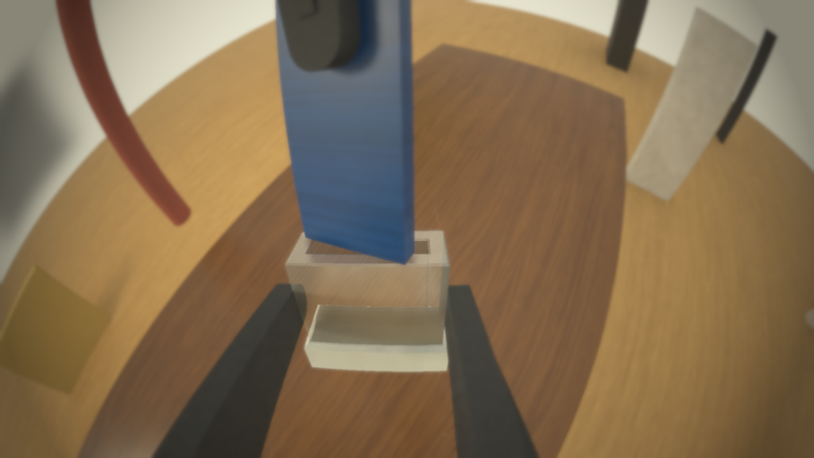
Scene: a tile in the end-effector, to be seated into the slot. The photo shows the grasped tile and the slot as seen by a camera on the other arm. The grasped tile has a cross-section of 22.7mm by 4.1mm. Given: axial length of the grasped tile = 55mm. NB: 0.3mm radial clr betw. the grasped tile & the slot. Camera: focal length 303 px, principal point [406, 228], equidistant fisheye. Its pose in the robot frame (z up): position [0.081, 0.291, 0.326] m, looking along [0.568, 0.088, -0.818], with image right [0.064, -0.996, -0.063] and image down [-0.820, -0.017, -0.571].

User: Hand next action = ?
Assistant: Roll the tile 24 degrees anticlockwise, as seen from its tail end. Shift the tile 2.2 mm to the right. Then push it straight in.

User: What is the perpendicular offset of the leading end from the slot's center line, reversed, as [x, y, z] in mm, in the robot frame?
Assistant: [0.1, -2.2, -0.1]

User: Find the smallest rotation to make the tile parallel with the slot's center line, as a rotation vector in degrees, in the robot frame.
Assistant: [0, 0, 0]

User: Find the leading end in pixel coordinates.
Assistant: [356, 245]

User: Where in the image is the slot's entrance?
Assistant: [367, 246]

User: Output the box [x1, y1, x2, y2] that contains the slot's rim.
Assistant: [307, 239, 428, 252]

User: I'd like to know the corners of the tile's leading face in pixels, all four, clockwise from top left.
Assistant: [305, 238], [317, 229], [414, 253], [405, 266]

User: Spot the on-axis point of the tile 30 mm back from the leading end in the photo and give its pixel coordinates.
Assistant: [340, 83]

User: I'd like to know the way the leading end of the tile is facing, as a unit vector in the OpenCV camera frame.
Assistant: [0.02, 0.86, 0.51]

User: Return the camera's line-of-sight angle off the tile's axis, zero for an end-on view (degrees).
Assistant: 57 degrees

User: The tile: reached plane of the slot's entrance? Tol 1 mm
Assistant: Yes

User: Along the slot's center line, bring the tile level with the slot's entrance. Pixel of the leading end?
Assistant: [356, 246]
